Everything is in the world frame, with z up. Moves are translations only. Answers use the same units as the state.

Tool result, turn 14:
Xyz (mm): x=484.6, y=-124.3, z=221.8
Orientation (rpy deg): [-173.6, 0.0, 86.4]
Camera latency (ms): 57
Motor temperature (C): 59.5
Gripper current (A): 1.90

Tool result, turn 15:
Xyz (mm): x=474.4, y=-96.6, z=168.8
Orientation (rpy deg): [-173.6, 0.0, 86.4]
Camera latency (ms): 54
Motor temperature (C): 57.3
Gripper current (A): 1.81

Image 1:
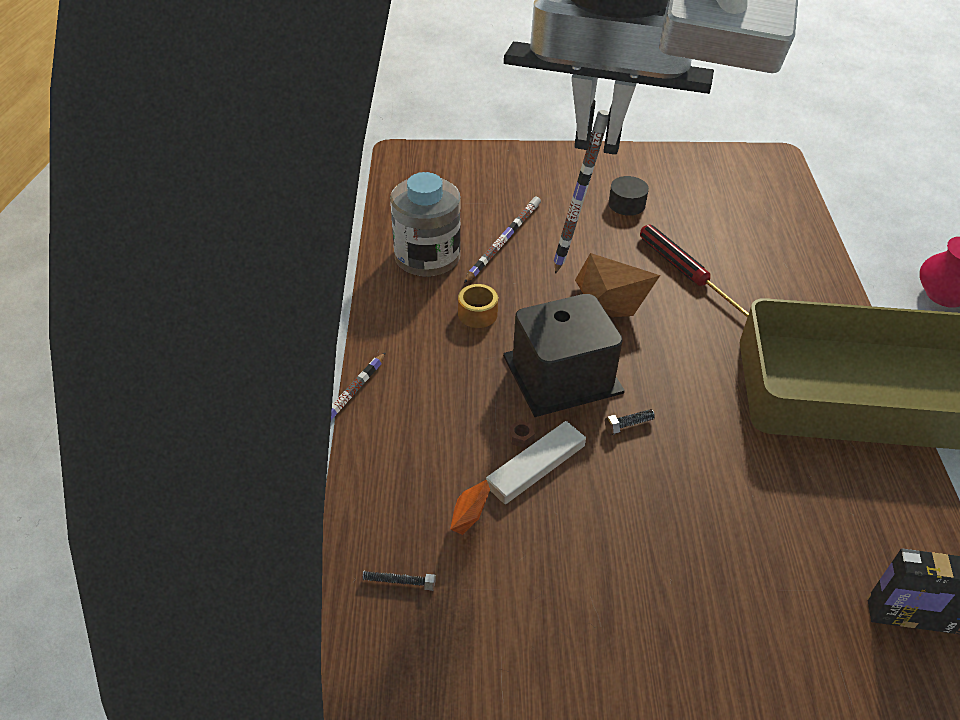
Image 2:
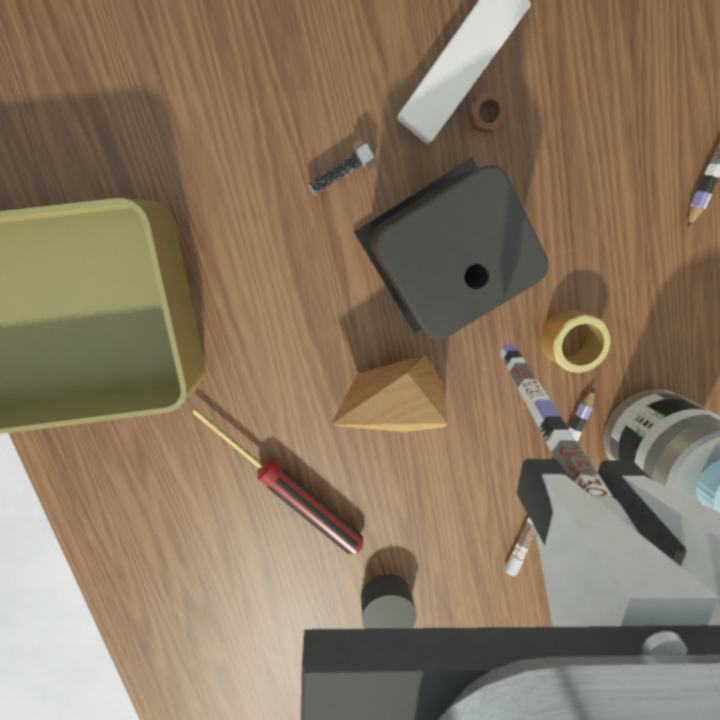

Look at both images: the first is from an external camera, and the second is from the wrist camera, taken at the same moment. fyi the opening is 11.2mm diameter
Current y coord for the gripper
-96.6
